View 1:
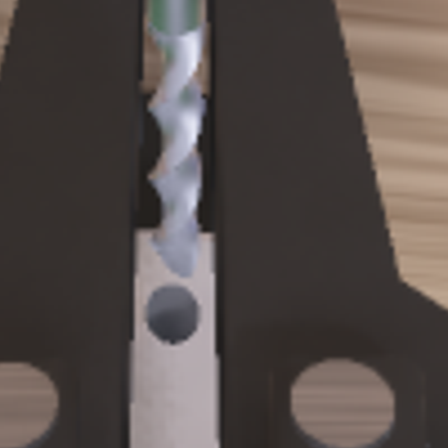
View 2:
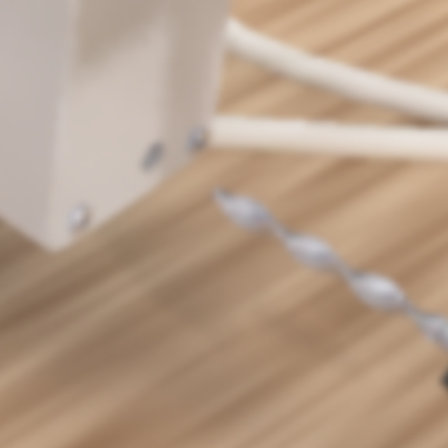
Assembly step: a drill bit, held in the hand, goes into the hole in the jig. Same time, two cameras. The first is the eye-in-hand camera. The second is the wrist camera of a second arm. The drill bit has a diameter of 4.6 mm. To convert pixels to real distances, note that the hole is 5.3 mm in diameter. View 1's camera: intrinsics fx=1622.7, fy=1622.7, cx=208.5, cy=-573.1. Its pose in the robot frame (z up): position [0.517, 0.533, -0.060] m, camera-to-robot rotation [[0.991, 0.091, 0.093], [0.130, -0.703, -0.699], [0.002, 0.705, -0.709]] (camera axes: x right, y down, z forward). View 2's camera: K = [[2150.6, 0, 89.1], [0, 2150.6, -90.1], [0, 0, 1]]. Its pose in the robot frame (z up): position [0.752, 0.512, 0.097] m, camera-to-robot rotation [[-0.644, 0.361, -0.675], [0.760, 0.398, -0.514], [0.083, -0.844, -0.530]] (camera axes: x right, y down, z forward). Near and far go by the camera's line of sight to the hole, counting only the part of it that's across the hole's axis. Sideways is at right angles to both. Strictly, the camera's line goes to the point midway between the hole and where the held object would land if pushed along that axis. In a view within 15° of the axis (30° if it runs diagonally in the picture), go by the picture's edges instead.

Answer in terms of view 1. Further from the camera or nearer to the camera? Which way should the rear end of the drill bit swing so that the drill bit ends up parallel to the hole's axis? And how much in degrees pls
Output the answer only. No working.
3° nearer
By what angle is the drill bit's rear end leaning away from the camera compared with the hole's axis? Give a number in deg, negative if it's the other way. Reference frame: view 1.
3
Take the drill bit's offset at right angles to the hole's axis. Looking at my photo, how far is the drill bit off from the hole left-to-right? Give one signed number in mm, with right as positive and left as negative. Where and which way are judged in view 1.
-1.8 mm
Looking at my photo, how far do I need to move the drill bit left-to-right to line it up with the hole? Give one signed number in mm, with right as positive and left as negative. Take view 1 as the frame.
+1.8 mm
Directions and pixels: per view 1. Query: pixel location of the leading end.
(174, 258)
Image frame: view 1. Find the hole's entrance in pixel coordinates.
(172, 313)
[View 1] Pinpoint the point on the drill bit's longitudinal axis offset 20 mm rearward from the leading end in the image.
(175, 143)
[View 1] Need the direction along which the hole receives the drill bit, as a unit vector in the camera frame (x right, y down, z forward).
[-0.16, 0.70, 0.70]
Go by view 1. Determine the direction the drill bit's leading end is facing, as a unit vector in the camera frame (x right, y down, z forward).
[-0.01, 0.79, 0.61]
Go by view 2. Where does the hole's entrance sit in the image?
(153, 156)
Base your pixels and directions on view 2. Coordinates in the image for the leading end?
(216, 194)
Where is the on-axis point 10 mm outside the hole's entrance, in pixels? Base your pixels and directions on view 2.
(202, 187)
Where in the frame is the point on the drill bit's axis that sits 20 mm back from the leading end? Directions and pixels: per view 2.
(328, 262)
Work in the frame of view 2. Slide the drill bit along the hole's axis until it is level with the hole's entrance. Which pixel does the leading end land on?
(158, 158)
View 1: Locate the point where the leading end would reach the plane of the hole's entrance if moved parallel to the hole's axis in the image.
(157, 299)
